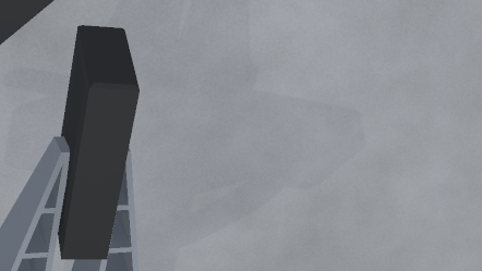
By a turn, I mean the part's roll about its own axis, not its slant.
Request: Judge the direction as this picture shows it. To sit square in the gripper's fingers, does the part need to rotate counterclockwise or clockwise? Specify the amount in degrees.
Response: counterclockwise, 9.2°
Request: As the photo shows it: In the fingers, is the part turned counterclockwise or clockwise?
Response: clockwise
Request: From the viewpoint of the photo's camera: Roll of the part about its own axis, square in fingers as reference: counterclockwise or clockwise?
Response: clockwise
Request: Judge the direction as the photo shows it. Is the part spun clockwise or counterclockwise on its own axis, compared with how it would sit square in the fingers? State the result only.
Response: clockwise
